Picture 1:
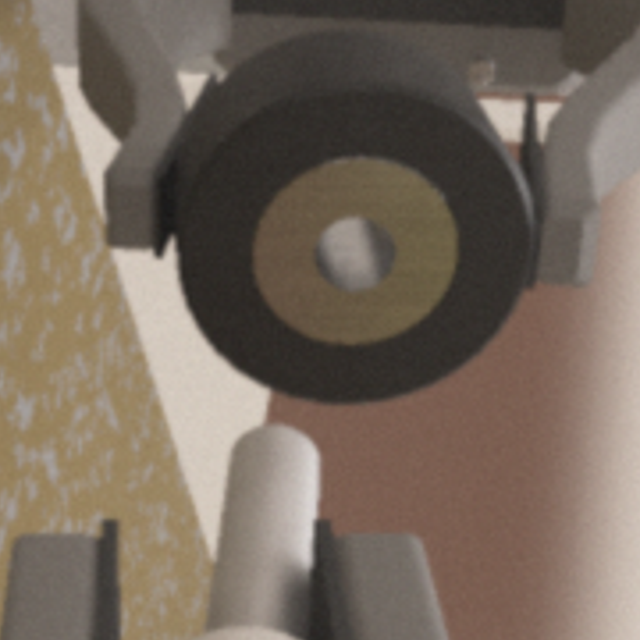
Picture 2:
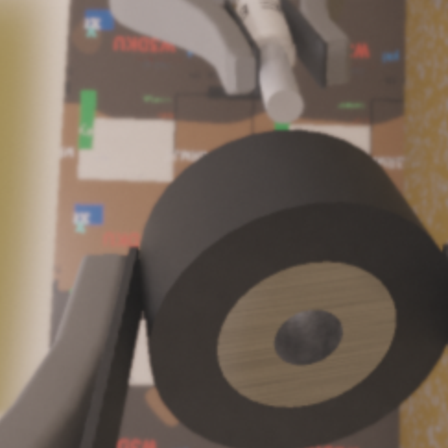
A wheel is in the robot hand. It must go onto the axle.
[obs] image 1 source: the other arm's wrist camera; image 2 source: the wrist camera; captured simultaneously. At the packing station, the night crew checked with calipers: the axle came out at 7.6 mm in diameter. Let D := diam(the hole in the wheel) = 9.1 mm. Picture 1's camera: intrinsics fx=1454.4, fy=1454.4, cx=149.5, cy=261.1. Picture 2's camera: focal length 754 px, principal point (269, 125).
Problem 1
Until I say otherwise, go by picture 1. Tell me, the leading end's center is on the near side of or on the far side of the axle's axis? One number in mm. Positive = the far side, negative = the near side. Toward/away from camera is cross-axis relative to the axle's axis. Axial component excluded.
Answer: 2.0

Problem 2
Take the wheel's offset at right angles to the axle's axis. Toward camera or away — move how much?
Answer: 2.0 mm toward the camera.

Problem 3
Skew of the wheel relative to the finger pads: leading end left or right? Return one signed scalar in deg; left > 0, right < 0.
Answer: -11.4

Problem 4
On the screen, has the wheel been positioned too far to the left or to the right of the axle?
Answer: It has been positioned too far to the right.

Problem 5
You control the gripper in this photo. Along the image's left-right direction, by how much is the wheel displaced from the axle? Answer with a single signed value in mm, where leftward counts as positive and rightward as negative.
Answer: -6.7 mm

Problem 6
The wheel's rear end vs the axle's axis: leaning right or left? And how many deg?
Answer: 6.9 deg left

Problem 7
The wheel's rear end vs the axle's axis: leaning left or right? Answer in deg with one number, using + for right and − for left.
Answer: -6.9
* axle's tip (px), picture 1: (273, 462)
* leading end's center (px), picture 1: (355, 254)
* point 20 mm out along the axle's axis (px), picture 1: (285, 346)
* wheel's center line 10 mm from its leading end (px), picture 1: (345, 218)
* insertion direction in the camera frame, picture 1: [-0.13, 0.44, -0.89]
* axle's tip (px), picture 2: (284, 106)
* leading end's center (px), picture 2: (274, 247)
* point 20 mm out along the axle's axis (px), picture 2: (297, 153)
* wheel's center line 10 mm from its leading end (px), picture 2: (290, 289)
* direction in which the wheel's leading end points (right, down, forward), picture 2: [-0.21, -0.44, 0.87]
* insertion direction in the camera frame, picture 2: [-0.10, -0.44, 0.89]
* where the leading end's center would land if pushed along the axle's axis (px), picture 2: (251, 116)
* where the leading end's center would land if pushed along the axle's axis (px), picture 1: (352, 487)

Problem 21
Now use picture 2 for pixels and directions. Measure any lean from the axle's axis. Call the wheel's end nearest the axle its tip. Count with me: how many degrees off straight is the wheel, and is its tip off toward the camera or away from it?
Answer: 2.0 degrees, toward the camera.

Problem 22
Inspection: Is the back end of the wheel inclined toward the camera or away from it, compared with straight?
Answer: The back end is inclined 2.0° away from the camera.
